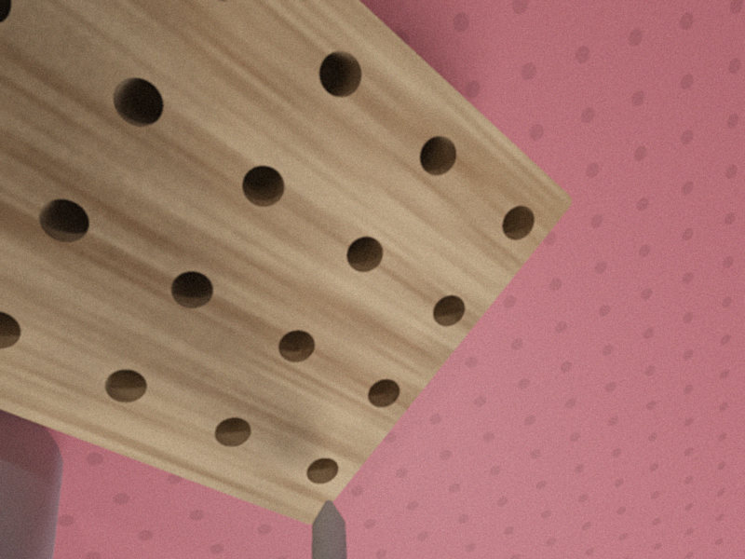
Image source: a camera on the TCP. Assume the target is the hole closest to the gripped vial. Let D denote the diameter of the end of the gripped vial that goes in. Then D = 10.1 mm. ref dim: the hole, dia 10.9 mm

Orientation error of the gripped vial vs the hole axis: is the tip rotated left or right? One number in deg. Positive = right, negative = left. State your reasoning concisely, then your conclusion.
Tip at (328, 503)
10 mm back along its center line: (329, 528)
If it were straight, that would be at (334, 528)
The difference has a component of 5.3 px left
At about 3.41 px/mm, that's 5.3 / 3.41 = 1.6 mm
Its tail end leans asin(1.6 / 10) = 9° that way, so its tip points right
So: 9
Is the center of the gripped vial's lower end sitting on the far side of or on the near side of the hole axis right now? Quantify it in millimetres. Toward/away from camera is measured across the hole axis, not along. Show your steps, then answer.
Tip at (328, 503), hole at (322, 471)
Gap along the axis ≈ 11.7 mm
Pushed straight in, it lands at (322, 477)
Its miss has a component of 6.0 px to the far side
Scale that way ≈ 2.32 px/mm
Offset = 6.0 / 2.32 = 2.6 mm
So: 2.6 mm to the far side
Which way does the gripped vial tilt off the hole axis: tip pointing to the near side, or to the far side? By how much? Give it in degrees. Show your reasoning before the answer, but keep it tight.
If it were straight, the gripped vial would be seen about 45° from end-on
It's seen about 43° from end-on
Its tail end leans 45 - 43 = 2° to the near side, so its tip points to the far side
So: 2° to the far side
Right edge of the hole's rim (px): (338, 466)
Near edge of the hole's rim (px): (319, 458)
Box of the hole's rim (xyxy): [306, 457, 338, 484]
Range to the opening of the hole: 18.5 cm
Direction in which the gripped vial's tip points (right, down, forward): [-0.09, -0.34, 0.93]
